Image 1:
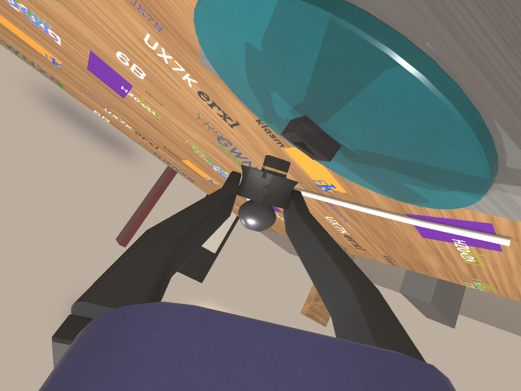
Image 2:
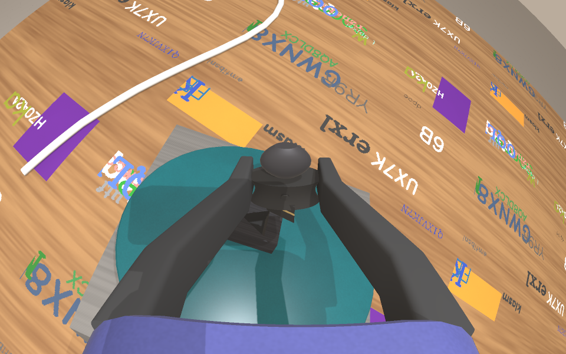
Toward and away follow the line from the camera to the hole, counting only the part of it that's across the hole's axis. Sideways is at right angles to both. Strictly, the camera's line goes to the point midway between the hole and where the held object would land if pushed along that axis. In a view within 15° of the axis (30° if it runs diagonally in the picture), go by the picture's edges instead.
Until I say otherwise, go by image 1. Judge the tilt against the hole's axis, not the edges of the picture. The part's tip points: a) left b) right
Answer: a
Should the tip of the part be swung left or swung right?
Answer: It should be swung right.
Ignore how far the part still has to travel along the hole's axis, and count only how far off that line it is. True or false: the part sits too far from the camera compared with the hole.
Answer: False
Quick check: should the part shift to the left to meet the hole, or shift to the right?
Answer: It should shift to the right.
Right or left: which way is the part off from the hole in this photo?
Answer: It's off to the left.
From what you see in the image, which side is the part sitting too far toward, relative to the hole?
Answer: The left
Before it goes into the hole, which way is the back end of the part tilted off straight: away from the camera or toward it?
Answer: The back end is tilted 6° away from the camera.
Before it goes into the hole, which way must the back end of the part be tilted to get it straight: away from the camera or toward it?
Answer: The back end must be tilted 6° toward the camera.
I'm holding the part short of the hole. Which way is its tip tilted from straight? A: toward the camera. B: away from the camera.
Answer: A
